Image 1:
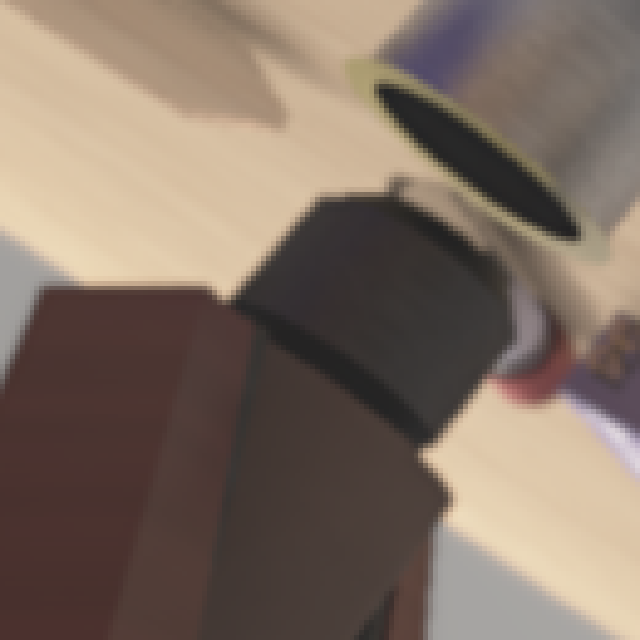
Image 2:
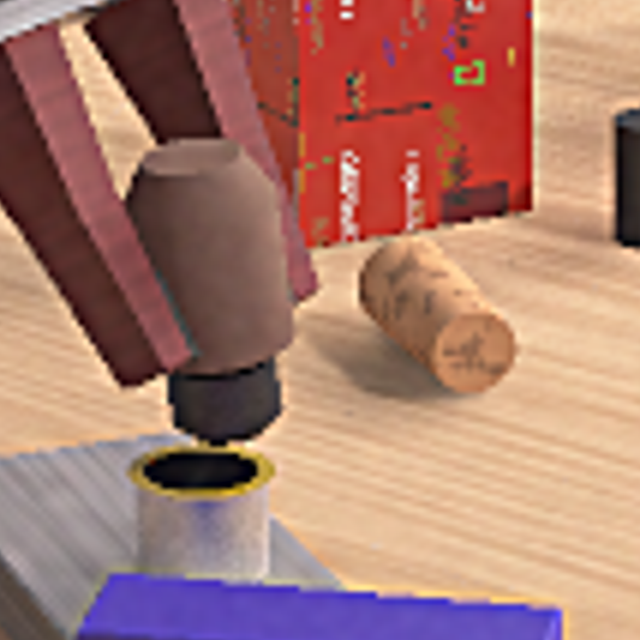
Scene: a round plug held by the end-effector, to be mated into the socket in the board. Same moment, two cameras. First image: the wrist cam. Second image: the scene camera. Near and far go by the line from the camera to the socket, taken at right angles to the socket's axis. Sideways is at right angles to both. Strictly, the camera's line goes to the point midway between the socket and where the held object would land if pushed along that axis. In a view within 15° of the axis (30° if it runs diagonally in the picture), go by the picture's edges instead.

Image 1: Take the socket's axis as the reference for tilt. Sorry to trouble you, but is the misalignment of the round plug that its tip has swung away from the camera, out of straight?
Yes

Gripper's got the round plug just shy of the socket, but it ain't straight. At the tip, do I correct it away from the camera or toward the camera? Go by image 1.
Toward

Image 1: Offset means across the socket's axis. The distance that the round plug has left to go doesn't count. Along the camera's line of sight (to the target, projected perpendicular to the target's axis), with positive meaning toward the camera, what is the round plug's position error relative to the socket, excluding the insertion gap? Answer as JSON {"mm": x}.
{"mm": -5.5}

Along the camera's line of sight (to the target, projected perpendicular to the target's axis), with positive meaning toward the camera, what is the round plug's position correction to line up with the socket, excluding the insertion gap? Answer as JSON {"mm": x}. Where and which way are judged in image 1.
{"mm": 5.5}

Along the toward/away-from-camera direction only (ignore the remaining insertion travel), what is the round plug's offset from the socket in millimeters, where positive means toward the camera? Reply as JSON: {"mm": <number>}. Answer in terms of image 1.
{"mm": -5.5}

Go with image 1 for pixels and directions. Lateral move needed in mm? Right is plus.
-1.4 mm

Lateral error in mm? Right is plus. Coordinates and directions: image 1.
1.4 mm

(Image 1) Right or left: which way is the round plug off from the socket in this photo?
It's off to the right.
